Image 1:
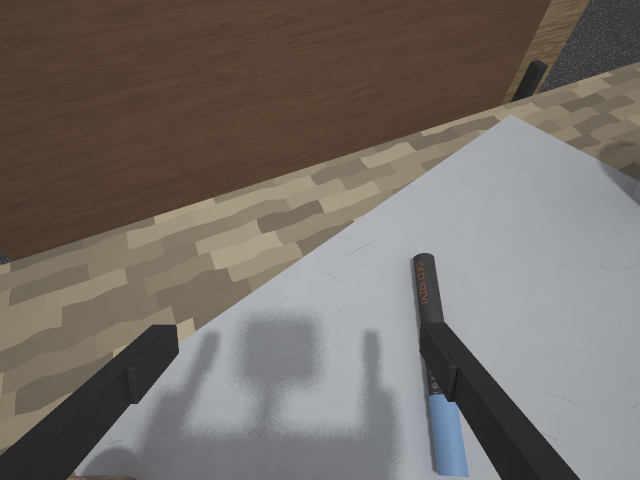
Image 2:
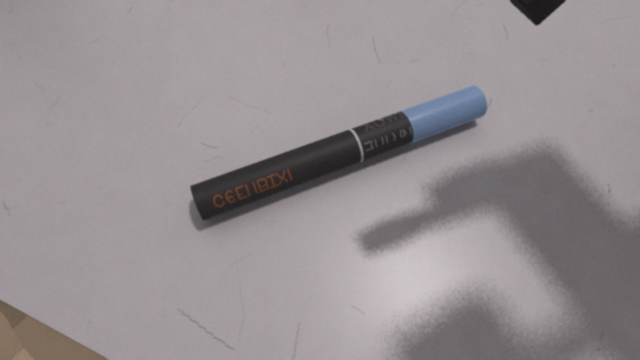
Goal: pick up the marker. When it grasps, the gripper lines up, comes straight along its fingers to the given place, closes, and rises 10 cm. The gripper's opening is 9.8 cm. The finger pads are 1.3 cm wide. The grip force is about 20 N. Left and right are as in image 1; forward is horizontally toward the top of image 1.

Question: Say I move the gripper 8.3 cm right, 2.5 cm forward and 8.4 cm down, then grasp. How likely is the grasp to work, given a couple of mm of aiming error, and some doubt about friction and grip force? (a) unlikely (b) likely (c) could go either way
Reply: c

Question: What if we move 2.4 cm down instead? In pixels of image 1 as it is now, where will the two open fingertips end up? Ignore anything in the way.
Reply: (197, 355) and (407, 354)

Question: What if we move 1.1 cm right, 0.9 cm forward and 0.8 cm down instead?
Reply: (213, 324) and (436, 322)

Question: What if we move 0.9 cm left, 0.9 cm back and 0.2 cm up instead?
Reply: (148, 360) and (402, 358)

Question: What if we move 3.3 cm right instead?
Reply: (258, 338) and (500, 336)
